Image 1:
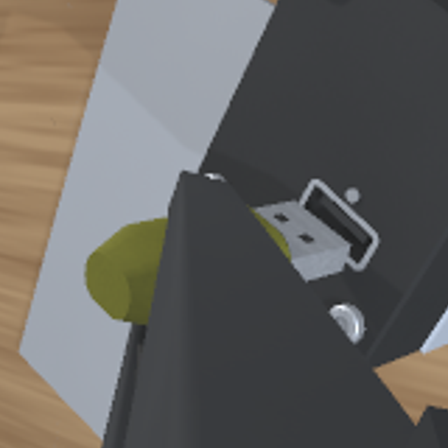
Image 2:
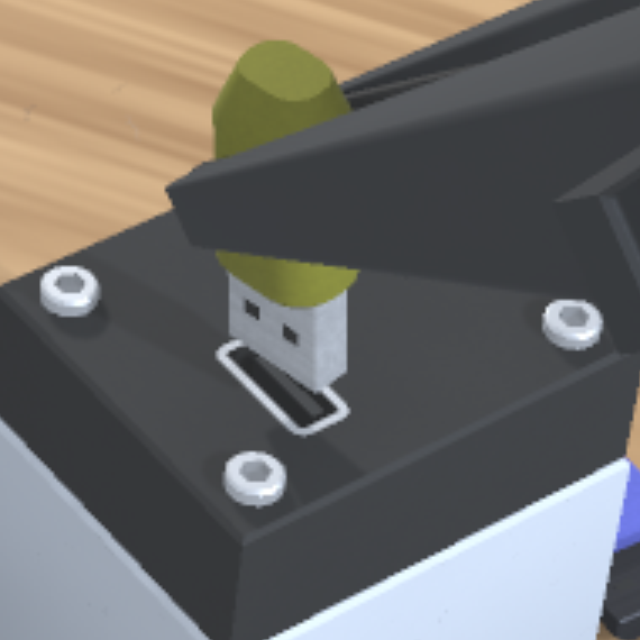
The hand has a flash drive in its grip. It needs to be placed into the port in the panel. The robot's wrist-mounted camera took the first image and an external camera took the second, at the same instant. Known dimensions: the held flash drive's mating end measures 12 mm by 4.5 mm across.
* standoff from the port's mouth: 4.9 mm
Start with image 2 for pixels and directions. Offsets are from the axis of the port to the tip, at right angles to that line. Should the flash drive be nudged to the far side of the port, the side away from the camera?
Yes
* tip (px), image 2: [288, 353]
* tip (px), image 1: [318, 235]
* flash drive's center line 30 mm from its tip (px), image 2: [285, 120]
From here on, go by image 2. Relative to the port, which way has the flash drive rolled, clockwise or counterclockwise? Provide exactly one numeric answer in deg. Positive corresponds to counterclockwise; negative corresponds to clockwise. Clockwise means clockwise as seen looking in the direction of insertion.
8
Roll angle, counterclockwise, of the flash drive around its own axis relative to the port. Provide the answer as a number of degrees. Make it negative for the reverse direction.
8
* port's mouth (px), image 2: [282, 382]
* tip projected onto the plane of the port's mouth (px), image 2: [283, 388]
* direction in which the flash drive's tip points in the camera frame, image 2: [0.01, 0.76, 0.65]
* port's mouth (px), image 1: [337, 224]
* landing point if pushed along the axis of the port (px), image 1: [339, 230]
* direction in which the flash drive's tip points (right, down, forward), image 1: [0.77, -0.19, 0.61]
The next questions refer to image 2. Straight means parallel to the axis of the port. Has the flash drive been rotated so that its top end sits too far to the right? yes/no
no
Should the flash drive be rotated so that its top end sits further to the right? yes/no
yes
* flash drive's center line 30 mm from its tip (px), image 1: [147, 275]
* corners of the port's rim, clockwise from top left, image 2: [223, 353], [264, 335], [341, 410], [300, 430]
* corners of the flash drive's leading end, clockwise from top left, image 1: [294, 199], [352, 244], [342, 272], [285, 226]
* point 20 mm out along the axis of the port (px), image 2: [300, 232]
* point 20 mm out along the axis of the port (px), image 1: [243, 245]
